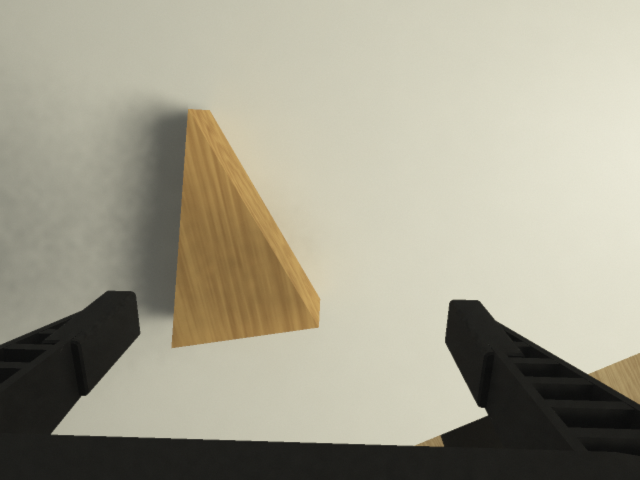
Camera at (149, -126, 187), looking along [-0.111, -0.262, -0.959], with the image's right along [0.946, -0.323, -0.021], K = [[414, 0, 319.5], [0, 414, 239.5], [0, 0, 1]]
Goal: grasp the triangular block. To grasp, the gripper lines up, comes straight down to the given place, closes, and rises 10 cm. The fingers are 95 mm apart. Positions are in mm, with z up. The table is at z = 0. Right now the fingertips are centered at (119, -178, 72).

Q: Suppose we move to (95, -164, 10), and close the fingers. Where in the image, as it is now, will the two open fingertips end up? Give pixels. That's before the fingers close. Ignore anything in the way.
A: (138, 239) and (349, 244)

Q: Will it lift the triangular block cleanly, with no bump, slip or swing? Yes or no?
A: Yes
